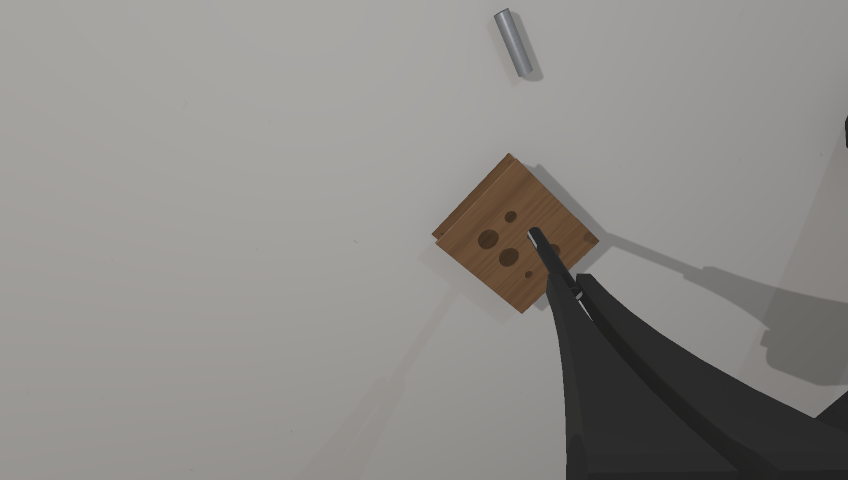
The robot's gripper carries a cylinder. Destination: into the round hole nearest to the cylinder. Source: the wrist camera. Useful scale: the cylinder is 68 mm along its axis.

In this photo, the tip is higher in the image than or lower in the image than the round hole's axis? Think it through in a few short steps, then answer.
Tip at (534, 233), round hole at (510, 217)
Gap along the axis ≈ 40.0 mm
Pushed straight in, it lands at (511, 209)
Its miss has a component of 7.7 px toward the top of the picture
Scale that way ≈ 1.49 px/mm
Offset = 7.7 / 1.49 = 5.2 mm
Answer: Higher
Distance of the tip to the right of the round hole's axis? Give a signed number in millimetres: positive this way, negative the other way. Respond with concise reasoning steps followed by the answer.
Tip at (534, 233), round hole at (510, 217)
Gap along the axis ≈ 40.0 mm
Pushed straight in, it lands at (511, 209)
Its miss has a component of 0.2 px right
Scale that way ≈ 1.52 px/mm
Offset = 0.2 / 1.52 = 0.1 mm
Answer: 0.1
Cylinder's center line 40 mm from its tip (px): (554, 265)
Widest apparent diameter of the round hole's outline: 13 px
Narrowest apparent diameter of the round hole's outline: 12 px
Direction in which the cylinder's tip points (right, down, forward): [-0.01, -0.40, 0.92]
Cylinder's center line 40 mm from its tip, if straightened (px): (564, 265)
